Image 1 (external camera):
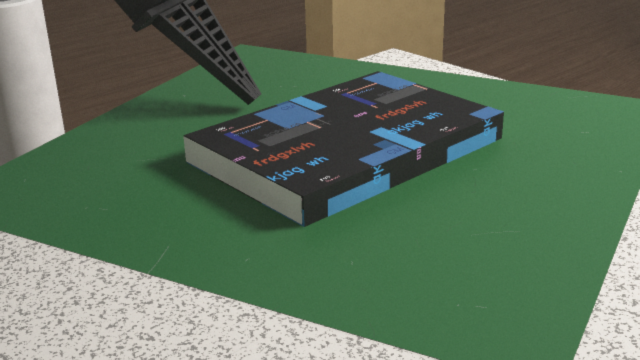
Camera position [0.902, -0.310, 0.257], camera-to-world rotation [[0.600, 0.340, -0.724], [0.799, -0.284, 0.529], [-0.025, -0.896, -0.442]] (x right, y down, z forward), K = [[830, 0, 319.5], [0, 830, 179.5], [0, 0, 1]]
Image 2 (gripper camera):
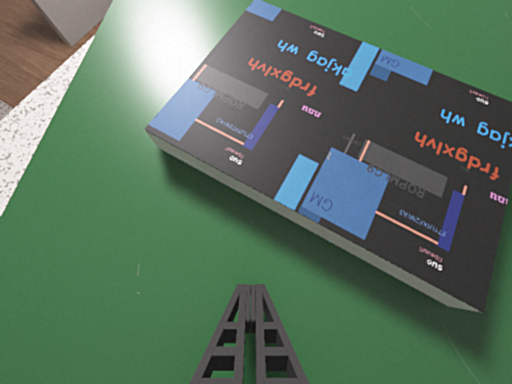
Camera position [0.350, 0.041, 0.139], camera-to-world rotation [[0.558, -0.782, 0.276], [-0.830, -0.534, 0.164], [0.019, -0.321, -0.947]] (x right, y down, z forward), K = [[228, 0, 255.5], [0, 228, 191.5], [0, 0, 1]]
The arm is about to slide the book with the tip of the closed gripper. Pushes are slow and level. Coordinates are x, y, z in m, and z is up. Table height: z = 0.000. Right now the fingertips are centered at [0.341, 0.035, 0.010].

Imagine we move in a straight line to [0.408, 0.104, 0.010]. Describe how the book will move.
It slides, and turns clockwise by about 15° (seen from above).
